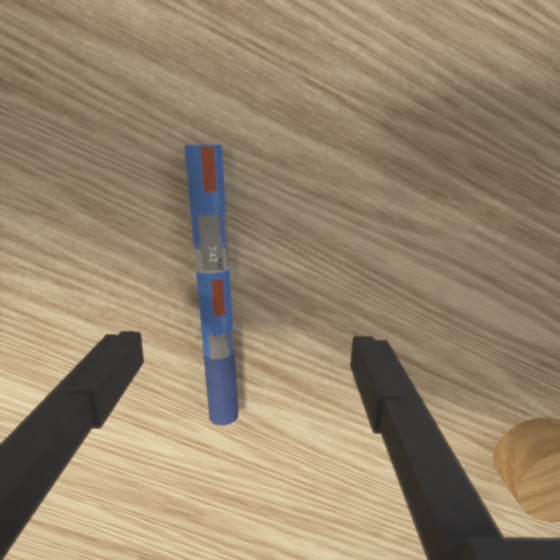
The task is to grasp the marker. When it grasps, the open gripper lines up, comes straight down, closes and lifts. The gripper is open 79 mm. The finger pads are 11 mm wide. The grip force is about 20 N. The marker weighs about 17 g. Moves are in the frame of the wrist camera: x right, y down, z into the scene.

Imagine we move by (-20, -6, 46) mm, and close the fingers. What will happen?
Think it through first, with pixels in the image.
Open fingertips: (137, 319) and (294, 323)
Their height above the table: 7 mm
Way in: clear.
The fingers overlap it by 9 mm from their tips.
Width at the pads: 15 mm
Once gripped, the pads press on it head-on.
Weight: about 17 g
Center of mass: (214, 297), 13 mm horizontally from the middle of where it's gripped
The pads can hold that.
Answer: It's held firmly, and lifts cleanly.

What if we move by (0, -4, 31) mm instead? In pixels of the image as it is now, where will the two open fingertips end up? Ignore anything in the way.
(167, 325) and (338, 329)

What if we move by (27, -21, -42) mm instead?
(186, 296) and (481, 303)

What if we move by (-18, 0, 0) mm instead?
(95, 347) and (303, 351)
